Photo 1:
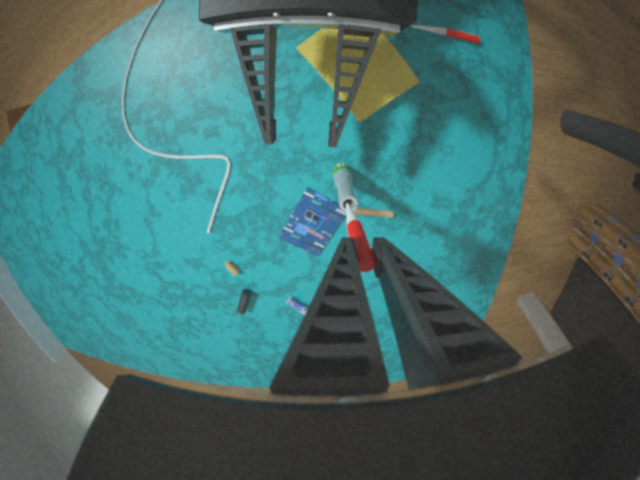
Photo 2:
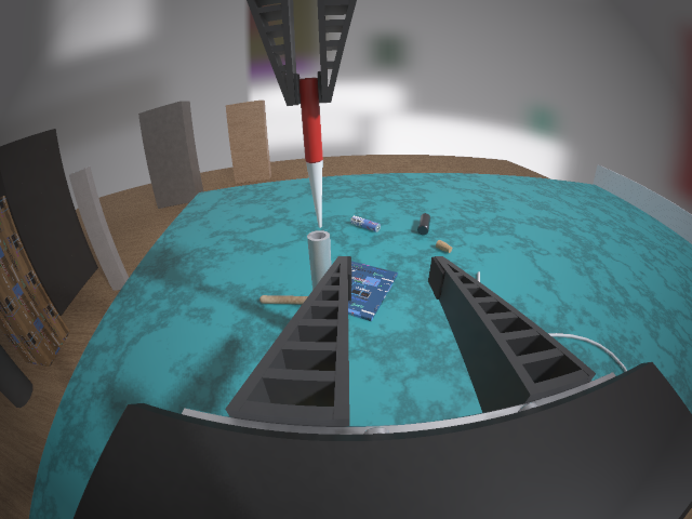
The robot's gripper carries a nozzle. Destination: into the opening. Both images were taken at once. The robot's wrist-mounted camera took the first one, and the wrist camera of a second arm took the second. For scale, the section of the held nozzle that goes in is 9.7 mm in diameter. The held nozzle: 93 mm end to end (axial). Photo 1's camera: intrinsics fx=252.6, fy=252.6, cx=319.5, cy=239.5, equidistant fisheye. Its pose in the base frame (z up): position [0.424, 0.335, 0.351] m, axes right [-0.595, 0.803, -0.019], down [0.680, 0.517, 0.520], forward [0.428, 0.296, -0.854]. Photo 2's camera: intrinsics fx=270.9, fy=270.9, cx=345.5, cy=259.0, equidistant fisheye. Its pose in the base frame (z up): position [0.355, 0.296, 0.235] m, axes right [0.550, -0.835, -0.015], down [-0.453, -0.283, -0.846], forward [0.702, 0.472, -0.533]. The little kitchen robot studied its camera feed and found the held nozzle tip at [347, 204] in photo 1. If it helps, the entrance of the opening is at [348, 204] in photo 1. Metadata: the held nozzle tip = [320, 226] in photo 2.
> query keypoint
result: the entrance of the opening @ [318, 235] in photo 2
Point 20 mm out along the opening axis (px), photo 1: [350, 214]
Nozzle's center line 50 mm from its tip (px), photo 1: [355, 229]
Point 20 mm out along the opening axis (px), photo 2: [316, 208]
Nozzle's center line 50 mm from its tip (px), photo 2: [313, 152]
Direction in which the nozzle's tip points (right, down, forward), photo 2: [0.03, 0.80, 0.61]
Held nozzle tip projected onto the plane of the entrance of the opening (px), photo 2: [320, 237]
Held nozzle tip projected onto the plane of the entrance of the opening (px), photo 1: [346, 201]
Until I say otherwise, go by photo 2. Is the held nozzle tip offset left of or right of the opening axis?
Right
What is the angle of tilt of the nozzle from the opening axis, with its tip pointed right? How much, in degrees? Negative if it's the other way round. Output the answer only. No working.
1
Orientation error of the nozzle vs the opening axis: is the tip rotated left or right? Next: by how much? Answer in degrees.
Right, 1°
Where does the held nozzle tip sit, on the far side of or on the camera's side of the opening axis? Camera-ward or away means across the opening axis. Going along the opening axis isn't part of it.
Camera's side
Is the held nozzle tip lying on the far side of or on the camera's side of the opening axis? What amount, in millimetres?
Camera's side, 3.2 mm
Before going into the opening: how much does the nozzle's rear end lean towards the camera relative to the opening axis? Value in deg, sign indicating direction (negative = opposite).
5
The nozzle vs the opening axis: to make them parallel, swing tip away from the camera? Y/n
No
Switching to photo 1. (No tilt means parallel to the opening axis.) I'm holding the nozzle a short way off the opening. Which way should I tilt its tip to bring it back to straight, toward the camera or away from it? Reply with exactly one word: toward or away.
toward
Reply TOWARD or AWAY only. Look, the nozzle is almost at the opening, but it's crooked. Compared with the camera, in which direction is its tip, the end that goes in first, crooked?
AWAY
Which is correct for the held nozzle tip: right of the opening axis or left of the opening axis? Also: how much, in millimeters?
Left, 0.9 mm
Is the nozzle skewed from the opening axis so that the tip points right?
No
